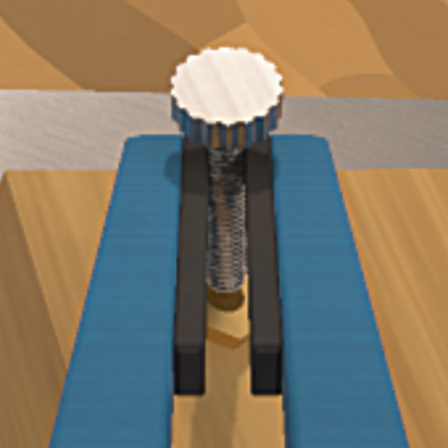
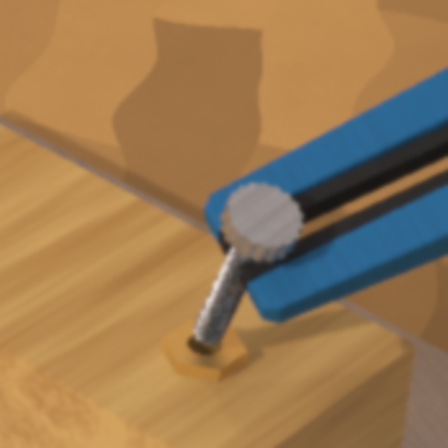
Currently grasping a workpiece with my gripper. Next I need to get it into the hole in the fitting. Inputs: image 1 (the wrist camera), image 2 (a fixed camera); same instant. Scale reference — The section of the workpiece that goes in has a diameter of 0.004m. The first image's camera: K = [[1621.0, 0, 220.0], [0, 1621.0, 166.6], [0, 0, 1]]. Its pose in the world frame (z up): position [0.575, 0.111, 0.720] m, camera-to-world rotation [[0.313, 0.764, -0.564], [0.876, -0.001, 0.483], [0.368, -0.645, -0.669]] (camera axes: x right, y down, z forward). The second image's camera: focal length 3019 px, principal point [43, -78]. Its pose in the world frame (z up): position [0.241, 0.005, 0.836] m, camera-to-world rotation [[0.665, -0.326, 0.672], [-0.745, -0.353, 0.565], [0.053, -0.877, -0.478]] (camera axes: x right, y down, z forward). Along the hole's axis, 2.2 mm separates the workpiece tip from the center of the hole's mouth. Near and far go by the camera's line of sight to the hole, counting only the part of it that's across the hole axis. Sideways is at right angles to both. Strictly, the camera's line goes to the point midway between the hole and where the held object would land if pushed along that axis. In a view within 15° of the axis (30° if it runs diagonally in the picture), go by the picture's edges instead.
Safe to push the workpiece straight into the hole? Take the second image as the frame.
No. Tilt the workpiece's top 12° left and 18° farther from the camera, pivoting on its tip. Then slide it straight in.
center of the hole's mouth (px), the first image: [222, 292]
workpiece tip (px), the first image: [226, 277]
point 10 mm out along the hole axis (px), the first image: [262, 229]
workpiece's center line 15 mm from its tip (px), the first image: [226, 170]
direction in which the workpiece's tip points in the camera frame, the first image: [0.00, 0.69, 0.72]
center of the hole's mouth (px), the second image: [204, 344]
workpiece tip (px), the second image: [208, 332]
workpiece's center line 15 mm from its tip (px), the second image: [240, 265]
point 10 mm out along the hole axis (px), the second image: [211, 279]
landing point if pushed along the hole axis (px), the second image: [206, 346]
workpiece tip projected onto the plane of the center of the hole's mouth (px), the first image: [217, 291]
